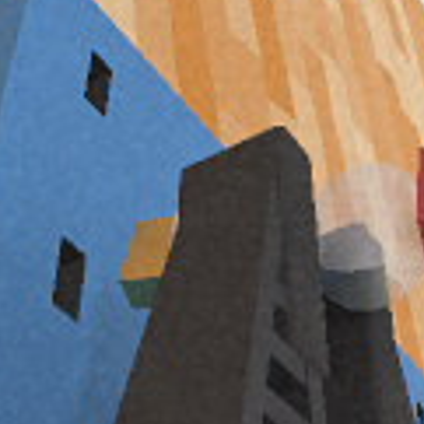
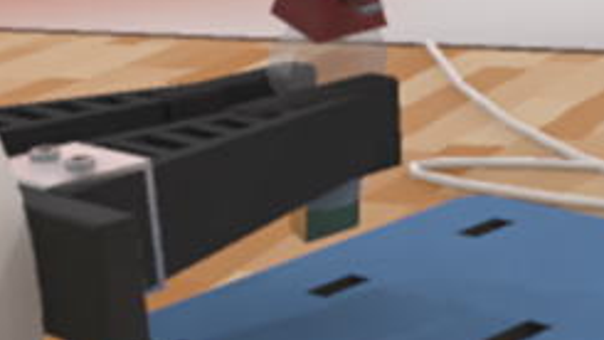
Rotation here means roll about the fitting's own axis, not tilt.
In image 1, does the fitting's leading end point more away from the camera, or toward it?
away
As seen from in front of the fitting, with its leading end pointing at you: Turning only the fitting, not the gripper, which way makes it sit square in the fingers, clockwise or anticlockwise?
clockwise
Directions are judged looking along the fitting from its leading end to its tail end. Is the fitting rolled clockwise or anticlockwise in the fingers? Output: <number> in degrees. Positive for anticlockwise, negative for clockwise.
10.5
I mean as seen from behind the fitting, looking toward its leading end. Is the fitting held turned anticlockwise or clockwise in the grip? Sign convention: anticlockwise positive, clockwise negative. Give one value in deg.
-10.5
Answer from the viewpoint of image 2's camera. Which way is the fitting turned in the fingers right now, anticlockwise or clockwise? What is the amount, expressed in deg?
clockwise, 10.5 degrees
